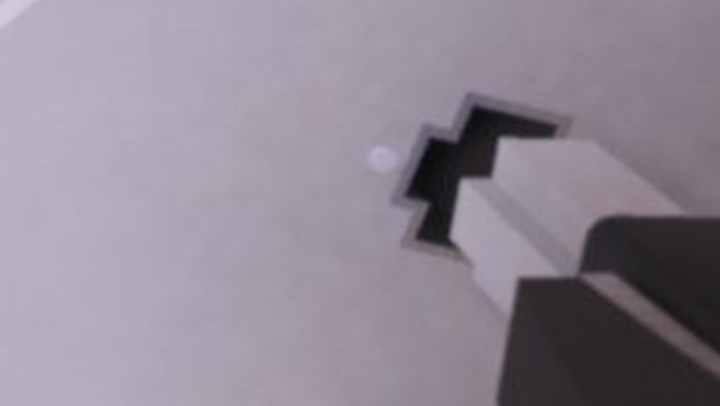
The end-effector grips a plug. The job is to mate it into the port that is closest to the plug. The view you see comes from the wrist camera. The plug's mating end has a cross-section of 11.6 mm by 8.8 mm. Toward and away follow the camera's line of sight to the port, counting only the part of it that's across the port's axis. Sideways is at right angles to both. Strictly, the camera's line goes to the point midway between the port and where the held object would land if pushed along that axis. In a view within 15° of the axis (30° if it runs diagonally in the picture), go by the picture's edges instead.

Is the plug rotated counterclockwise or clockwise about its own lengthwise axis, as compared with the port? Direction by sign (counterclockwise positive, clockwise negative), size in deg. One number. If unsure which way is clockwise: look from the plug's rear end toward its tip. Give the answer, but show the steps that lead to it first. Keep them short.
Across its tip, its midline runs from [515, 276] to [544, 138]
Matched to the port, that would run from [497, 274] to [563, 140]
So it's rolled about 14° counterclockwise
Answer: 14
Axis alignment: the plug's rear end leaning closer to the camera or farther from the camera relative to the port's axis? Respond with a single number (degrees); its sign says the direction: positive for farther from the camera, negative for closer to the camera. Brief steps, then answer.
If it were straight, the plug would be seen about 40° from end-on
It's seen about 39° from end-on
Its rear end leans 40 - 39 = 1° closer to the camera, so its tip points farther from the camera
Answer: -1
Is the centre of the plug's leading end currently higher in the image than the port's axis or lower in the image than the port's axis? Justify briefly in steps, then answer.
Tip at [529, 208], port at [484, 182]
Gap along the axis ≈ 5.7 mm
Pushed straight in, it lands at [488, 174]
Its miss has a component of 9.3 px up in the image
Scale that way ≈ 13.2 px/mm
Offset = 9.3 / 13.2 = 0.7 mm
Answer: Higher
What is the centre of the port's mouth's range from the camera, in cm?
13.2 cm
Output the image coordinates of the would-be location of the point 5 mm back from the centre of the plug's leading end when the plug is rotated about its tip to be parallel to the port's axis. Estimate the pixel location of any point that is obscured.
[569, 241]
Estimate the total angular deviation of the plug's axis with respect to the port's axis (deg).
2°
